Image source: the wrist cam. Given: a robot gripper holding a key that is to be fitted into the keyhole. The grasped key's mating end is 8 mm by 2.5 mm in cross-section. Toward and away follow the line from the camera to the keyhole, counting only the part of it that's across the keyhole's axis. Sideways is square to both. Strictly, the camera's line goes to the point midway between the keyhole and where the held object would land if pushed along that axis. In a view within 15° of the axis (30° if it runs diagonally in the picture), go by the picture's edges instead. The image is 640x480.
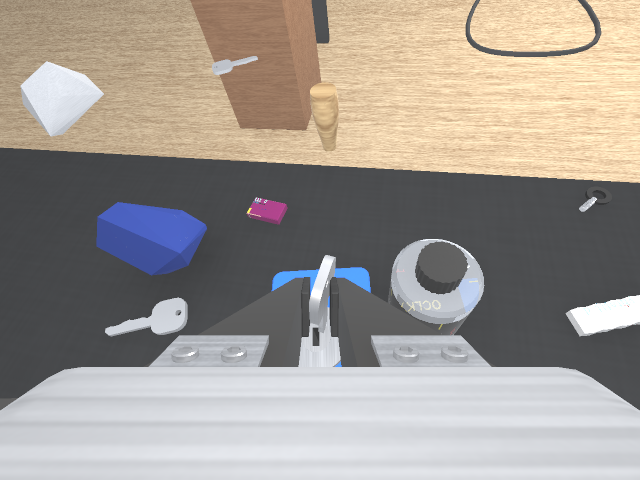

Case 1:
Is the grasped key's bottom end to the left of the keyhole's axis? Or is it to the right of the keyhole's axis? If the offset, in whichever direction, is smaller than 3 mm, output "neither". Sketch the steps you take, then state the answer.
Bottom at [321, 330], keyhole at [315, 336]
Gap along the axis ≈ 2.8 mm
Pushed straight in, it lands at [322, 331]
Its miss has a component of 8.0 px right
Scale that way ≈ 2.12 px/mm
Offset = 8.0 / 2.12 = 3.8 mm
Answer: right
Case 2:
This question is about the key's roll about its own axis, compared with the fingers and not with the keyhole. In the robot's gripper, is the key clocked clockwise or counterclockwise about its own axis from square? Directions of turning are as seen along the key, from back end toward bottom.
clockwise
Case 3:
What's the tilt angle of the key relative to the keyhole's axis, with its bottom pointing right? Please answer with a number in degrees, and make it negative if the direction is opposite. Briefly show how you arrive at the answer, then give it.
Bottom at [321, 330]
50 mm back along its center line: [322, 279]
If it were straight, that would be at [305, 285]
The difference has a component of 18.1 px right
At about 2.92 px/mm, that's 18.1 / 2.92 = 6.2 mm
Its back end leans asin(6.2 / 50) = 7° that way, so its bottom points left
Answer: -7
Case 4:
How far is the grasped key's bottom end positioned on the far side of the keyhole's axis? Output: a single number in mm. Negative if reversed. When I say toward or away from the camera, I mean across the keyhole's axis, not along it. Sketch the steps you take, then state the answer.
Bottom at [321, 330], keyhole at [315, 336]
Gap along the axis ≈ 2.8 mm
Pushed straight in, it lands at [322, 331]
Its miss has a component of 1.8 px to the far side
Scale that way ≈ 2.07 px/mm
Offset = 1.8 / 2.07 = 0.9 mm
Answer: 0.9
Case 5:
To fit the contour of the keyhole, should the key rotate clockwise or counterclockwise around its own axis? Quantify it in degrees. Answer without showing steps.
counterclockwise, 17°
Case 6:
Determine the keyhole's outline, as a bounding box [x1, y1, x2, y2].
[312, 327, 319, 346]
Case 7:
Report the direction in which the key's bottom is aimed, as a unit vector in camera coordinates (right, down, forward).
[0.00, 0.57, 0.82]
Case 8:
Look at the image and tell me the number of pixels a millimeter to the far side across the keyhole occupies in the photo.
2.1
